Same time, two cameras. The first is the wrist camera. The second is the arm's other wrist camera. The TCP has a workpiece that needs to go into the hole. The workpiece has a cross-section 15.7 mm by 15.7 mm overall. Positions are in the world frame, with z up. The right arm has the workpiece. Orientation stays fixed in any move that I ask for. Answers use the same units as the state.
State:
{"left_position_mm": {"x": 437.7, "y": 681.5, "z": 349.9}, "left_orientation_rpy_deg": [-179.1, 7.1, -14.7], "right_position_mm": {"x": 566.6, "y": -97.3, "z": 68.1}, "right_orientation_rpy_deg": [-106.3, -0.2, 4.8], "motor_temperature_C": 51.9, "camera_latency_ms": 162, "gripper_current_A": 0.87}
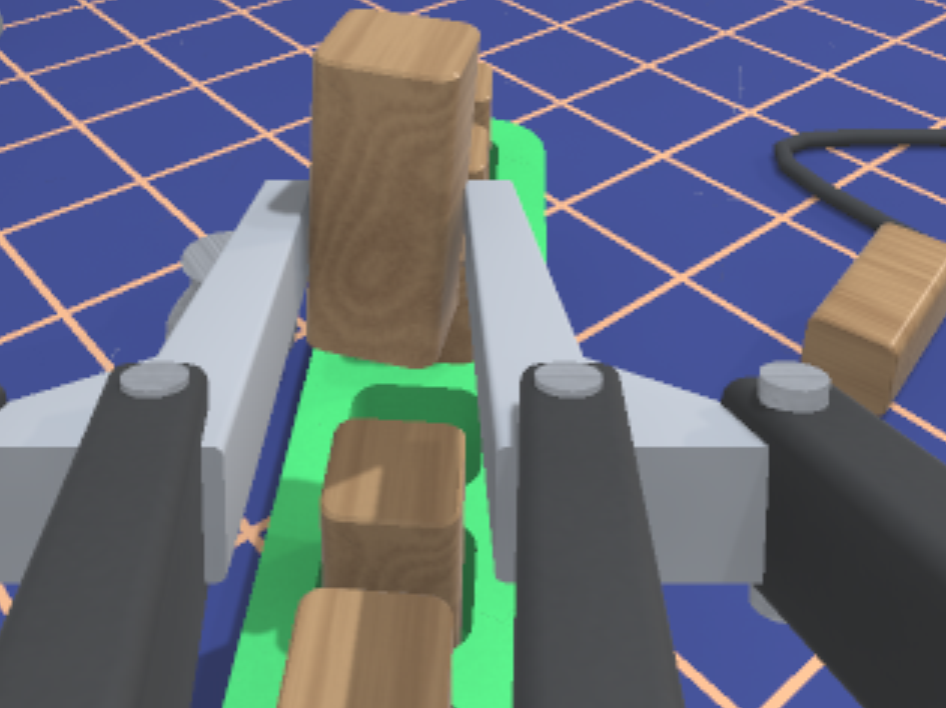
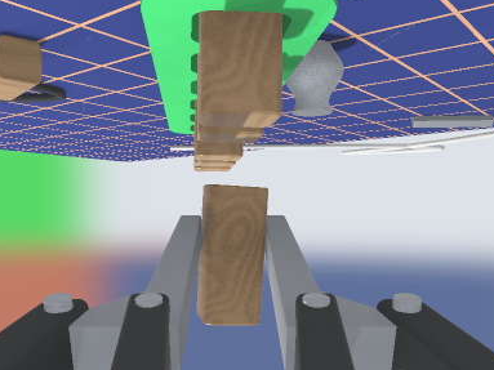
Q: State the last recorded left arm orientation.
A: [-179.1, 7.1, -14.7]
